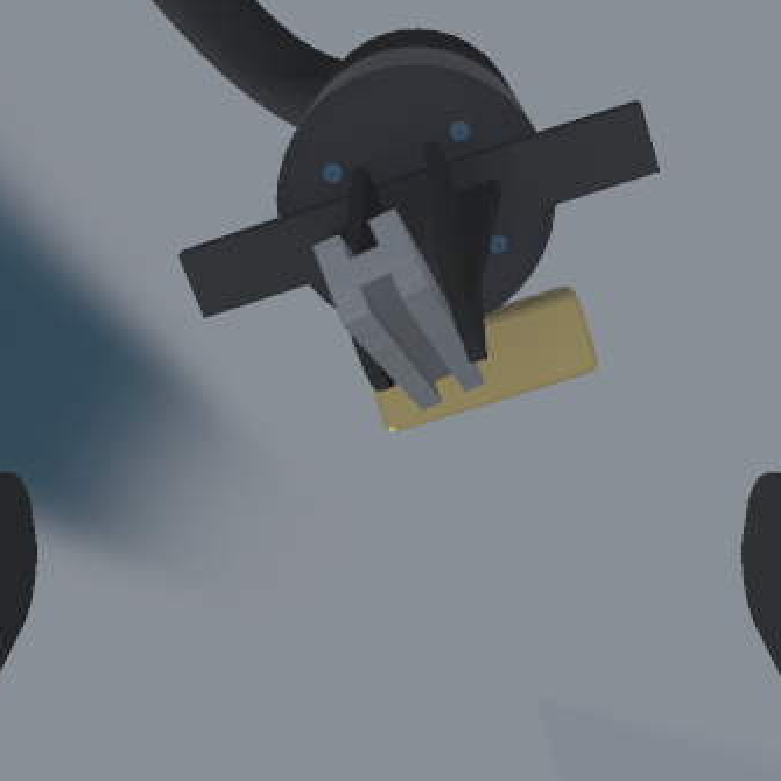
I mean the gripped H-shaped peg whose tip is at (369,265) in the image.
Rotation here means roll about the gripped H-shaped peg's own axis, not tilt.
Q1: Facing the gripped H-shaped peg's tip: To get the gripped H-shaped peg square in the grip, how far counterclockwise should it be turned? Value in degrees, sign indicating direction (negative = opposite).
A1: -7.6
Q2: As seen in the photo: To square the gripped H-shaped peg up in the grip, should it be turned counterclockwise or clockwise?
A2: Clockwise
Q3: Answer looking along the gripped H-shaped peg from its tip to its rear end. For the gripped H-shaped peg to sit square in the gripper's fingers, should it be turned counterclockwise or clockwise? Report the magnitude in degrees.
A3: 7.6° clockwise
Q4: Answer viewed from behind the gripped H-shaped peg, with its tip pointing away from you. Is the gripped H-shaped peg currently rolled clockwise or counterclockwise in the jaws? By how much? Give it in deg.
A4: 7.6° clockwise
